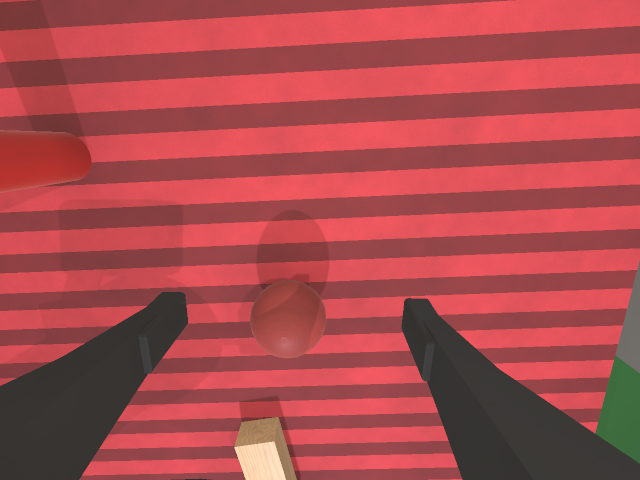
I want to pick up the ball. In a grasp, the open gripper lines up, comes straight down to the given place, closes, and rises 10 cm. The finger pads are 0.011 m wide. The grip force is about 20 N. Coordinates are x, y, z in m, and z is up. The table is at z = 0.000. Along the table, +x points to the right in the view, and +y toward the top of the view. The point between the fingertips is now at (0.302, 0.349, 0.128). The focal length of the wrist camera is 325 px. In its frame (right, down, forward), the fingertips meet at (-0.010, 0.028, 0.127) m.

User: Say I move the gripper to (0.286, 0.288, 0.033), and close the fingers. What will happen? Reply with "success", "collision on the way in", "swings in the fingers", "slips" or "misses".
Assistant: success

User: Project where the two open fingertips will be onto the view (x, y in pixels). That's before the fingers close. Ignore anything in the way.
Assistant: (229, 319) and (344, 322)

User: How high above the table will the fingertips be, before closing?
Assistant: 0.033 m

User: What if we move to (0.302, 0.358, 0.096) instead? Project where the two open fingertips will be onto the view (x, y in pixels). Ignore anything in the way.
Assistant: (212, 259) and (388, 264)

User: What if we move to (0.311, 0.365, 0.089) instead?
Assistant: (235, 240) and (406, 244)

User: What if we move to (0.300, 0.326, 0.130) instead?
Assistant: (189, 362) and (395, 367)

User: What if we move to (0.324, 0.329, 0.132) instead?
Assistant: (245, 360) and (457, 365)
